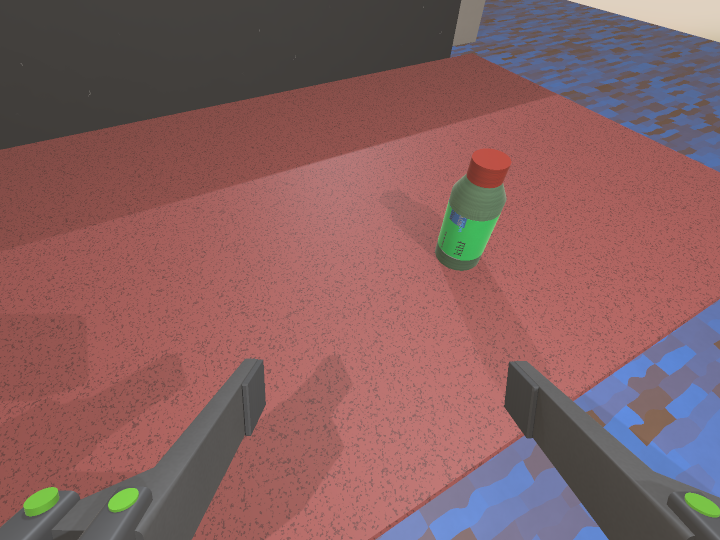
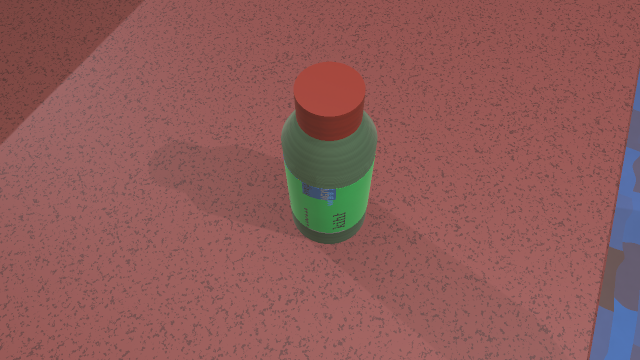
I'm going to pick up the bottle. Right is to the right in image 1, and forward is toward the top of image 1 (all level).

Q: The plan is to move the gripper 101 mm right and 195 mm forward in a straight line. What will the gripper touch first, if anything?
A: Nothing
